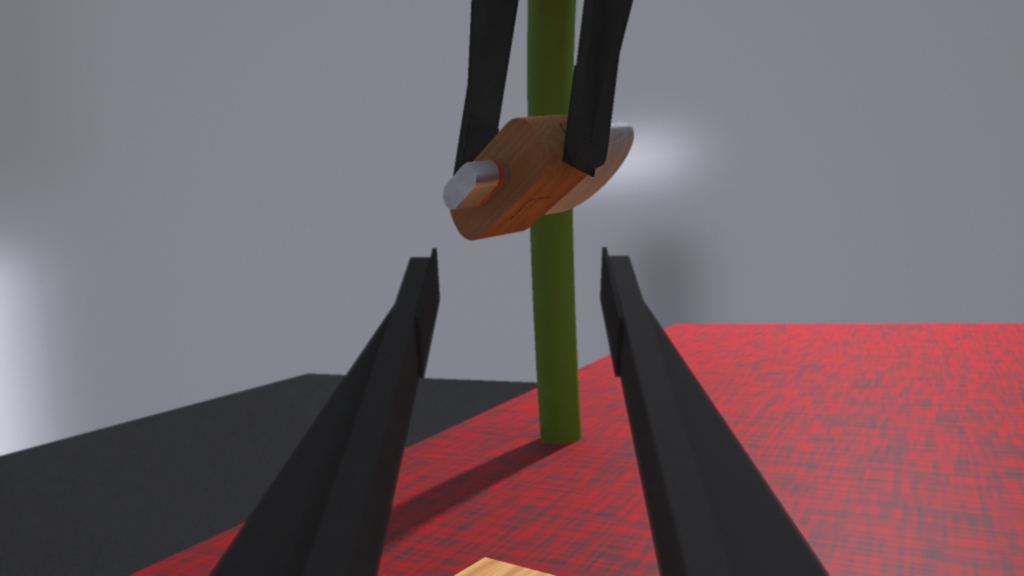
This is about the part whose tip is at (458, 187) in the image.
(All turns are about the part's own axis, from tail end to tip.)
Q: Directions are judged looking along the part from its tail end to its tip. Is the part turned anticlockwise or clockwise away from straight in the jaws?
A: Clockwise
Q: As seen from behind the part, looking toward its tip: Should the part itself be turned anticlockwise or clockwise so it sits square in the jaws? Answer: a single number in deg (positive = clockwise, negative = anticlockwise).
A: -19
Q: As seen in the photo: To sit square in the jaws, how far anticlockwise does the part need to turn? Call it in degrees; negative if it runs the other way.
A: -19
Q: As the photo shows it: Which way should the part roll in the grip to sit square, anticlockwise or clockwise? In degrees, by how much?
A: 19° clockwise
